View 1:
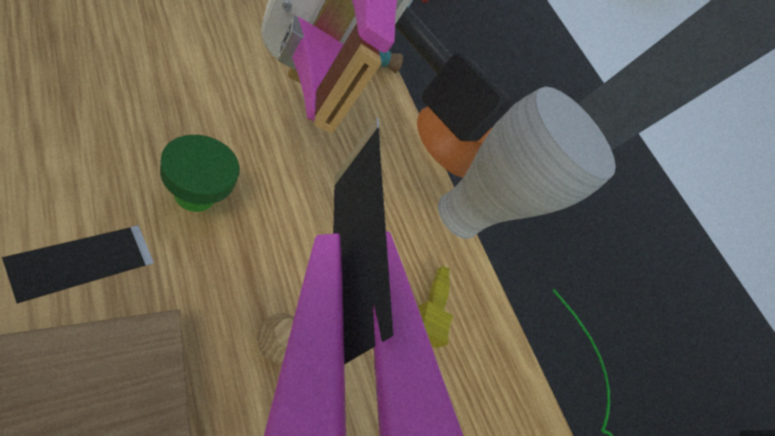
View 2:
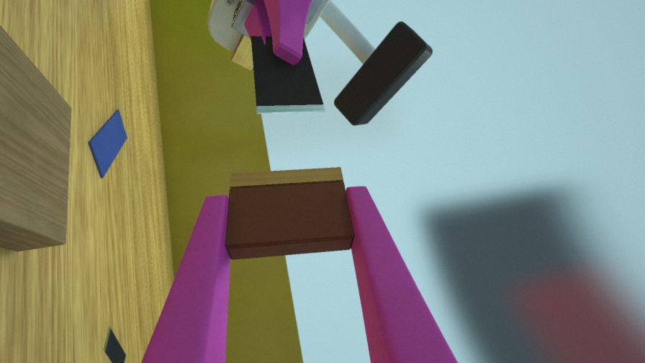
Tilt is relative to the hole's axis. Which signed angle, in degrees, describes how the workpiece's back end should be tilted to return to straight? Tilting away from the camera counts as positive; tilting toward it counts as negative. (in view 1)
-3°

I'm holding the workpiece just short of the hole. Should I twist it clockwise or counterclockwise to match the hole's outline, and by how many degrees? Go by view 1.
Clockwise, 3 degrees.

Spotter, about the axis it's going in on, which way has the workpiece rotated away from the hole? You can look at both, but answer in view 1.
Counterclockwise

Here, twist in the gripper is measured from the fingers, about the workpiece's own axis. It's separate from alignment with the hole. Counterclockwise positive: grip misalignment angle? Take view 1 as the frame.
-30°

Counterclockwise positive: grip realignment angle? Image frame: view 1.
+30°

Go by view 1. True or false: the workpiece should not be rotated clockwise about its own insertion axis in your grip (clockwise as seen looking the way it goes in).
True

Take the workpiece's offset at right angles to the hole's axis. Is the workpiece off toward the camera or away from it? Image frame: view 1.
toward

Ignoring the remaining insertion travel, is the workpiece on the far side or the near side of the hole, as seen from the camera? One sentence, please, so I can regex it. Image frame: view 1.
It is on the near side.

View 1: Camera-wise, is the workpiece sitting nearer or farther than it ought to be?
nearer

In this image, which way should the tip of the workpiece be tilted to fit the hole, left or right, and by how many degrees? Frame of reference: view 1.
Left, 2 degrees

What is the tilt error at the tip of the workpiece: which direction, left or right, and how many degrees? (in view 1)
Right, 2°

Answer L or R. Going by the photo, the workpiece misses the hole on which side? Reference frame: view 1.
R

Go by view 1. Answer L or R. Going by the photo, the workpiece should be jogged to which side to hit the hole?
L

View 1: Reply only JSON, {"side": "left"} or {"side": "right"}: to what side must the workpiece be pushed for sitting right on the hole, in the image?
{"side": "left"}
